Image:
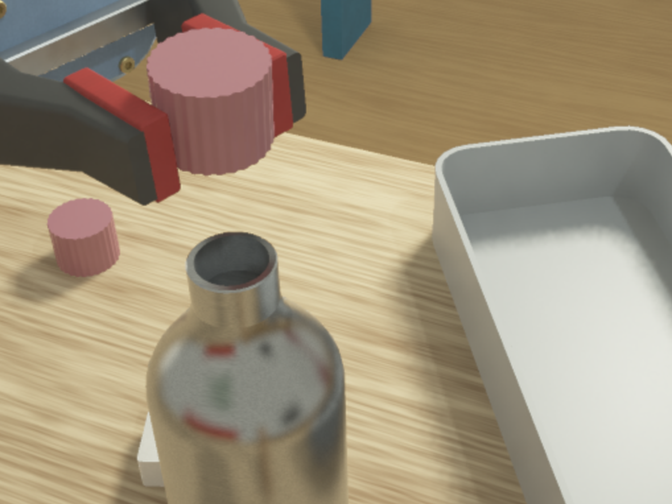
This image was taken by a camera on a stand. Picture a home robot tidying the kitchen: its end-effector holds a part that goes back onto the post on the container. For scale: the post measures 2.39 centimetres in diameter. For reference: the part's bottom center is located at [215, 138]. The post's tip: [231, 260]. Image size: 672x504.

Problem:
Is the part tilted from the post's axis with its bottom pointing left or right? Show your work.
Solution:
Bottom at [215, 138]
20 mm back along its center line: [209, 68]
If it were straight, that would be at [206, 66]
The difference has a component of 2.8 px right
At about 4.39 px/mm, that's 2.8 / 4.39 = 0.6 mm
Its tail end leans asin(0.6 / 20) = 2° that way, so its bottom points left
So: Left
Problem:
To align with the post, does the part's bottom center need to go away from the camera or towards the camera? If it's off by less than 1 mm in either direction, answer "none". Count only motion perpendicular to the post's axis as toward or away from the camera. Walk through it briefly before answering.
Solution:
Bottom at [215, 138], post at [231, 260]
Gap along the axis ≈ 33.6 mm
Pushed straight on, it lands at [227, 243]
Its miss has a component of 16.5 px away from the camera
Scale that way ≈ 2.52 px/mm
Offset = 16.5 / 2.52 = 6.5 mm
So: Towards
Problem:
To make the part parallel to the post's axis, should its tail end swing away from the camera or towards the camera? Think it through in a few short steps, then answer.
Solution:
If it were straight, the part would be seen about 55° from end-on
It's seen about 53° from end-on
Its tail end leans 55 - 53 = 2° towards the camera, so its bottom points away from the camera
So: Away
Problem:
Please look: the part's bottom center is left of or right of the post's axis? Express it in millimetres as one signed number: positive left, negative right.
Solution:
0.5
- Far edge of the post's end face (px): [228, 231]
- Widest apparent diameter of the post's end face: 89 px
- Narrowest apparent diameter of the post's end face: 58 px
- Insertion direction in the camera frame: [0.04, 0.75, 0.66]
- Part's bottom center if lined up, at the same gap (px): [219, 154]
